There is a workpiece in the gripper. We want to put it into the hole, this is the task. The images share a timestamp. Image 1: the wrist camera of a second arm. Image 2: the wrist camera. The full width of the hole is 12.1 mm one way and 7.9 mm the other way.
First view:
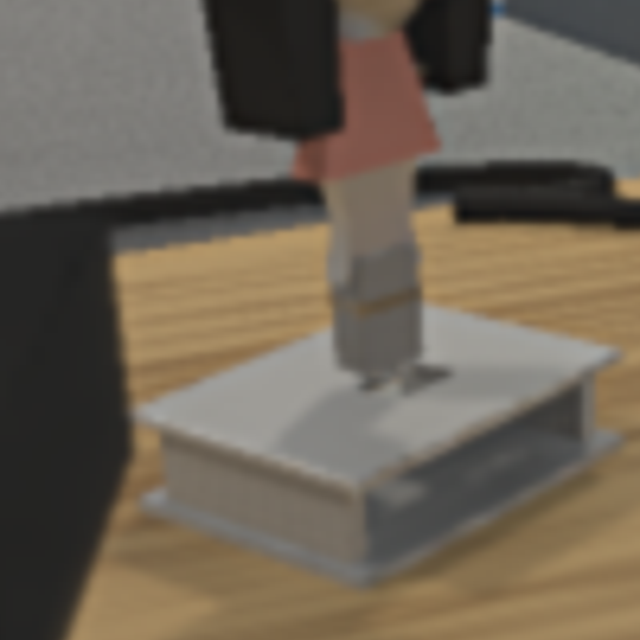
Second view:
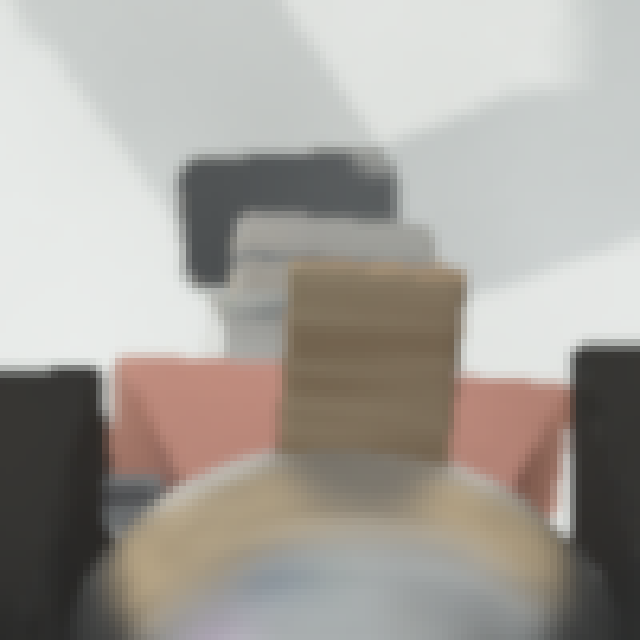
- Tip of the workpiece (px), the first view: (380, 361)
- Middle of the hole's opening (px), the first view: (405, 379)
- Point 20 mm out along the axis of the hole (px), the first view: (397, 235)
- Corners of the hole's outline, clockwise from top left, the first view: (353, 387), (413, 360), (457, 371), (397, 399)
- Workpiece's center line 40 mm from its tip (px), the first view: (361, 62)
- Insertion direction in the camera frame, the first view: [0.06, 0.93, 0.36]
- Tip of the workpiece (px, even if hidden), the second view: (331, 273)
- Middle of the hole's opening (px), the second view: (287, 223)
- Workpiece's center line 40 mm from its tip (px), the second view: (341, 545)
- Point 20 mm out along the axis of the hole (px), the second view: (285, 327)
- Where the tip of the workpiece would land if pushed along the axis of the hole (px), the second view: (330, 260)
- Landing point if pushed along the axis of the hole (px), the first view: (381, 381)

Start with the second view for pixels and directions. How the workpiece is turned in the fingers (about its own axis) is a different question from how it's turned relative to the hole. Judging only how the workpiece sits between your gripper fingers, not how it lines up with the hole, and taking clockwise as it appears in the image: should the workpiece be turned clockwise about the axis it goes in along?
No

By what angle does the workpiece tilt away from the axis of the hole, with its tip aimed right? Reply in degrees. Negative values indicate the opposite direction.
0.0

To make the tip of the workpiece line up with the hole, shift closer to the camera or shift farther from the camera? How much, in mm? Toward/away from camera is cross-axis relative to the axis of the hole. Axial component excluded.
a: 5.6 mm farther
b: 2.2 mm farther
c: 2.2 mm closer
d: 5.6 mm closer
c

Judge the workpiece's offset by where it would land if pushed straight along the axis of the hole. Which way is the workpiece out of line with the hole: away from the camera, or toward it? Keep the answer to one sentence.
It is out of line away from the camera.

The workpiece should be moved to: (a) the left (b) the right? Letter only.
a

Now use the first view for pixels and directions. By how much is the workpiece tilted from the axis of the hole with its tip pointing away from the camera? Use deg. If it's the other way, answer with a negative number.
0.0

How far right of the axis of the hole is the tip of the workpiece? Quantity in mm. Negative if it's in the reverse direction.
-3.3

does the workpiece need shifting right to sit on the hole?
yes
